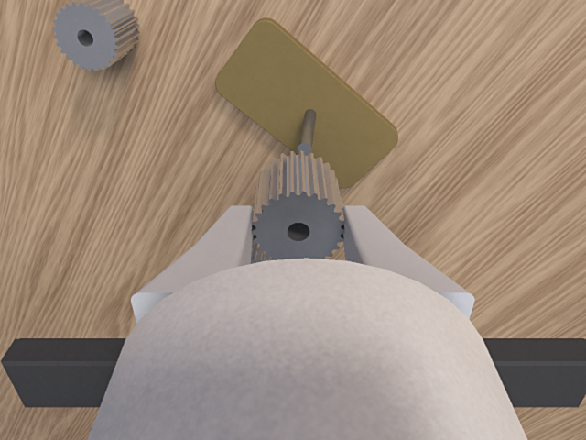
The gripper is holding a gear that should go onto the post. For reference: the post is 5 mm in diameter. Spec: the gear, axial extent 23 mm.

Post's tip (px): (305, 148)
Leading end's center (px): (297, 188)
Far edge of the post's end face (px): (304, 154)
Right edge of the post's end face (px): (311, 149)
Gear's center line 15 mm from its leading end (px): (297, 215)
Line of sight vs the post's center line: 26°
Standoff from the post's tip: 35 mm
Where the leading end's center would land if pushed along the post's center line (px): (305, 138)
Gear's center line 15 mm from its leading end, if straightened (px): (292, 215)
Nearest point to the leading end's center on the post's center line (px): (296, 199)

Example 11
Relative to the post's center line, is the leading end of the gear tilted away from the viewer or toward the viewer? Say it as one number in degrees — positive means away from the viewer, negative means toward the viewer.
1

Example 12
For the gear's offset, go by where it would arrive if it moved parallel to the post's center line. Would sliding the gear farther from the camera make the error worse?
No

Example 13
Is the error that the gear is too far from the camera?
No

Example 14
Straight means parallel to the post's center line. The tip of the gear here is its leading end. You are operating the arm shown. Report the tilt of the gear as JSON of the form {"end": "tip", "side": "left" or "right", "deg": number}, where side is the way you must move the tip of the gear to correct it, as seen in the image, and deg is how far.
{"end": "tip", "side": "right", "deg": 5}

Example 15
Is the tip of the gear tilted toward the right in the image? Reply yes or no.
no
